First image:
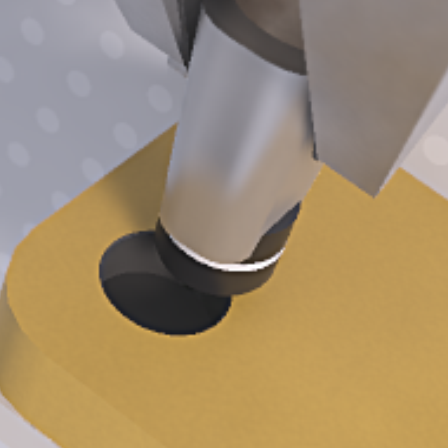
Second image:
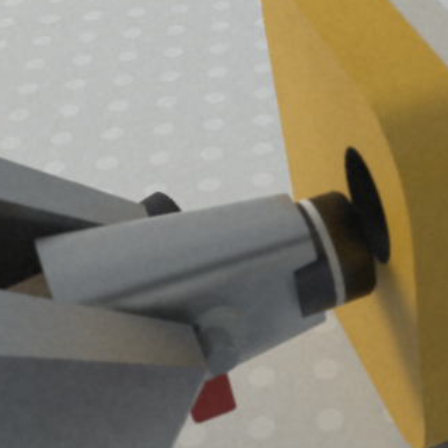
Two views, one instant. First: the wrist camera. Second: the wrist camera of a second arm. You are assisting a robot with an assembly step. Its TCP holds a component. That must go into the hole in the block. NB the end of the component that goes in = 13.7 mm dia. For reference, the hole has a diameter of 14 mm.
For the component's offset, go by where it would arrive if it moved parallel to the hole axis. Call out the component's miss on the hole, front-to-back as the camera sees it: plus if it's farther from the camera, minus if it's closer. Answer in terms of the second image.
+5.2 mm

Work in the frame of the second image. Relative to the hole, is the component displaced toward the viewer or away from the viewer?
Away from the viewer

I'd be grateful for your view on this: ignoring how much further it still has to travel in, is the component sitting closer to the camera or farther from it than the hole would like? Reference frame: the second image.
farther

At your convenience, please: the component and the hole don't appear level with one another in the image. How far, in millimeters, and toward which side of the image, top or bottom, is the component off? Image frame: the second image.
Toward the bottom, 3.7 mm
